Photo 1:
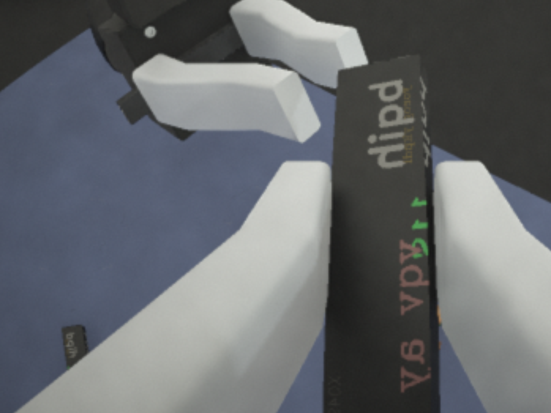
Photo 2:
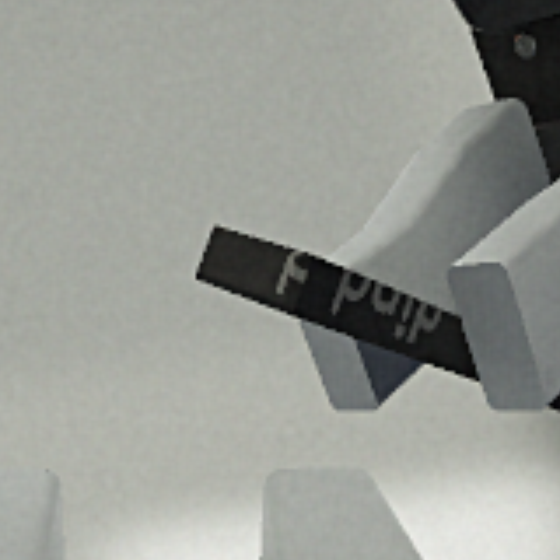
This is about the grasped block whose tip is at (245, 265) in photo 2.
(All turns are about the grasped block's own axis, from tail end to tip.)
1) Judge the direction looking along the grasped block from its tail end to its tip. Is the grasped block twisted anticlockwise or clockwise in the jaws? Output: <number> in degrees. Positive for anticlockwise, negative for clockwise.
18

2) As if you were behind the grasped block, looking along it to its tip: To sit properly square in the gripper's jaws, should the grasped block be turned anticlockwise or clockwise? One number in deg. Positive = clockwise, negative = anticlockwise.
18

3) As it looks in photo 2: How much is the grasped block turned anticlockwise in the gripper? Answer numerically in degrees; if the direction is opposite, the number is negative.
-18

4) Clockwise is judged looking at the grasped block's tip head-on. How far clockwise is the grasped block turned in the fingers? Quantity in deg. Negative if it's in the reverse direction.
18
